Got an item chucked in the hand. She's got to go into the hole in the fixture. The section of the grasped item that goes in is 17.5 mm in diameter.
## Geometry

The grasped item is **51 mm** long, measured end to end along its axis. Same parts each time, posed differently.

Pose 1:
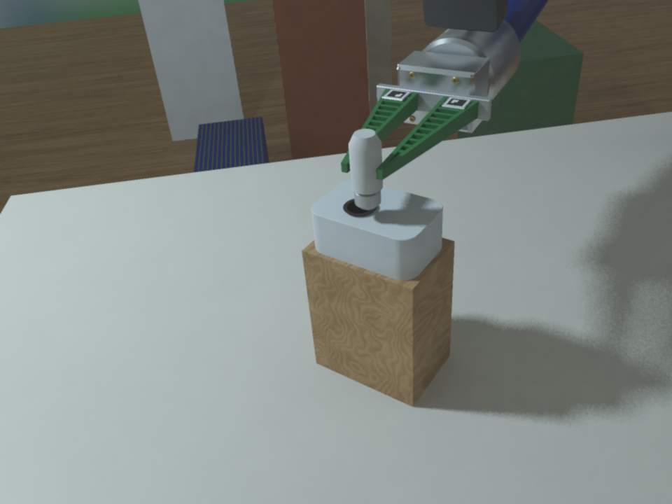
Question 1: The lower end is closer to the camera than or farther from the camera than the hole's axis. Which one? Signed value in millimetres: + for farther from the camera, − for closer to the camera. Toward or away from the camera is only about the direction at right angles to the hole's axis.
-10.9

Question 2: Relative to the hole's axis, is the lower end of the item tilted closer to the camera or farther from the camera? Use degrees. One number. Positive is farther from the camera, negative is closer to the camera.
0
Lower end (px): (368, 204)

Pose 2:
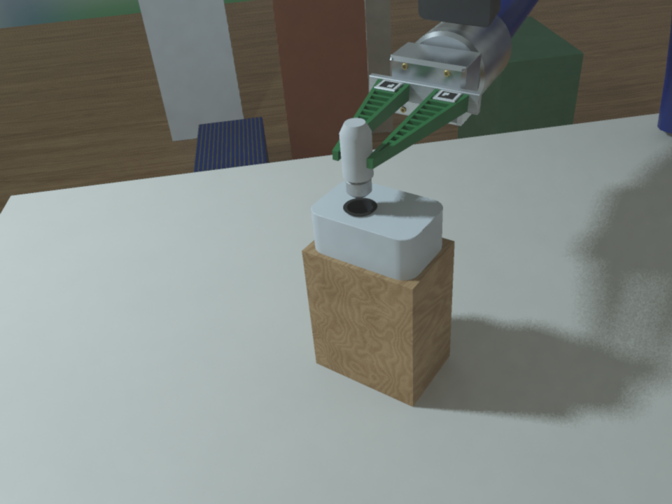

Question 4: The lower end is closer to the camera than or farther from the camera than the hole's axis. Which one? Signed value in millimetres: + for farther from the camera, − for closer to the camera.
-0.2

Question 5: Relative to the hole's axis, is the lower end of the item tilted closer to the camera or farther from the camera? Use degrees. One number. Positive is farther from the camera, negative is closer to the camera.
0
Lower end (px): (359, 193)

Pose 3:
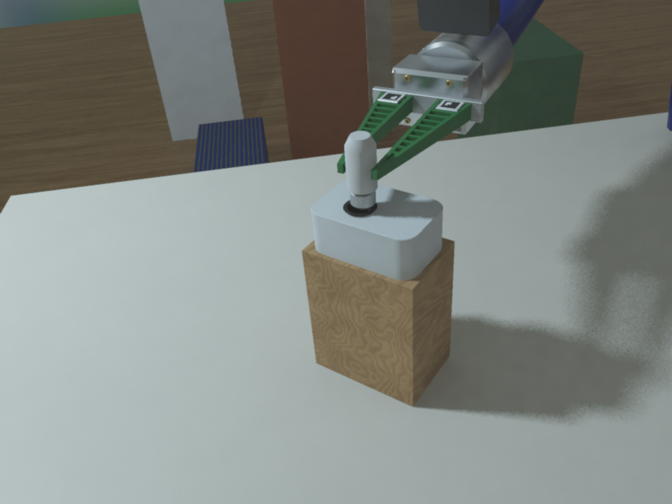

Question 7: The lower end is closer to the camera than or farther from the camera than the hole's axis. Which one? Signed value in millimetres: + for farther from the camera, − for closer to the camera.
-0.8

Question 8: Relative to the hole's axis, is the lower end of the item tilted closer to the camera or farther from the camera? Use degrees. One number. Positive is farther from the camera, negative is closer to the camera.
0
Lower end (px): (363, 204)
